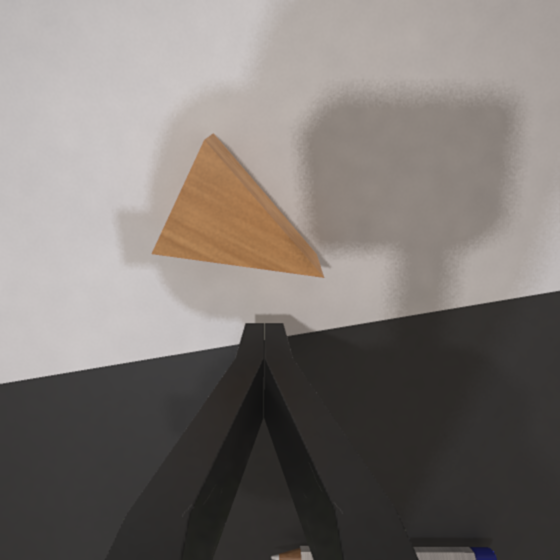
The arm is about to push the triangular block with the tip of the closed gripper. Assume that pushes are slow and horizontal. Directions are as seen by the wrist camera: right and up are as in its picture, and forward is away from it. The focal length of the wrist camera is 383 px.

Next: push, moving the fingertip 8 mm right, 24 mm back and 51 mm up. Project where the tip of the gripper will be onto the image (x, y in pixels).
(288, 185)

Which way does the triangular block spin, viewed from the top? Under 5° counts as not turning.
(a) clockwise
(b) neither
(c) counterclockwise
c
